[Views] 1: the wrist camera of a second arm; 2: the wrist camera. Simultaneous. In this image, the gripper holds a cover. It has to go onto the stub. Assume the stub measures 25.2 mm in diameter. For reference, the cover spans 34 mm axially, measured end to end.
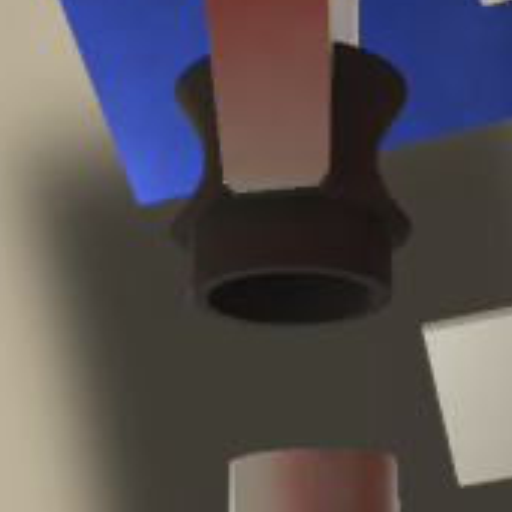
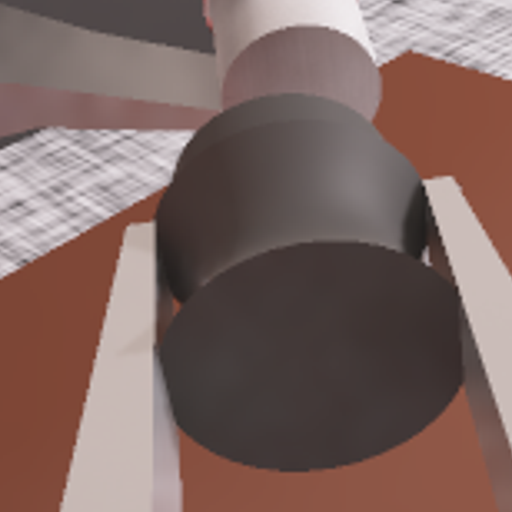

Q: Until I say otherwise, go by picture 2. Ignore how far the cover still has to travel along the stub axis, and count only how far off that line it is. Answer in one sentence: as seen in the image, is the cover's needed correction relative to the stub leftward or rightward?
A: Its needed correction is rightward.

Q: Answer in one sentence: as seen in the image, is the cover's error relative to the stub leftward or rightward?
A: Its error is leftward.

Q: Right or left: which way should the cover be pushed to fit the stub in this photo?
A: It should be pushed to the right.

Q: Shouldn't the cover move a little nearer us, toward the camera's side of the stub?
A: No
